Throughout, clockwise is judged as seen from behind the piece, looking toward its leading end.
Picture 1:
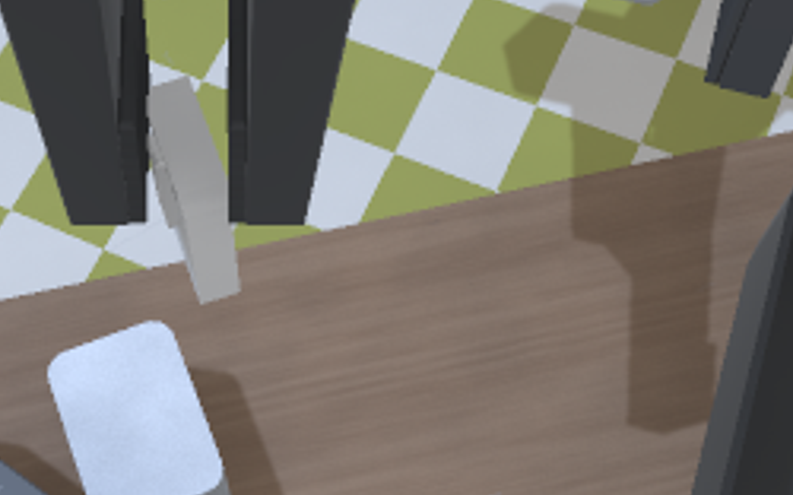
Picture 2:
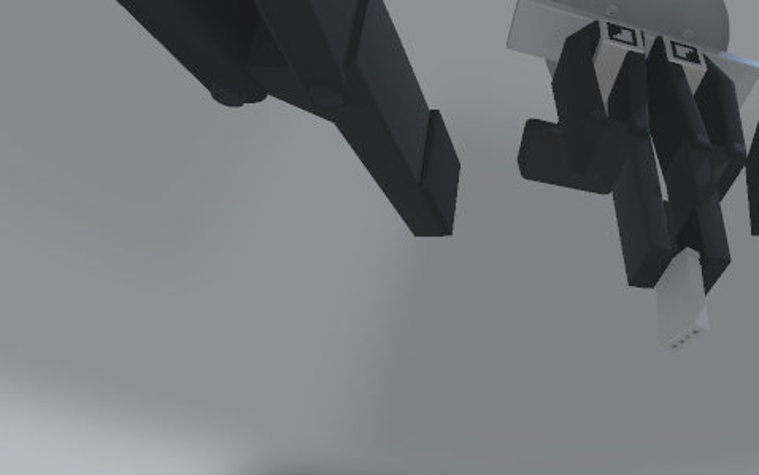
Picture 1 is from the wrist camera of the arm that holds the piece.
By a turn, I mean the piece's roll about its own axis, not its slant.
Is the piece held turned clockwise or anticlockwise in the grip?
anticlockwise
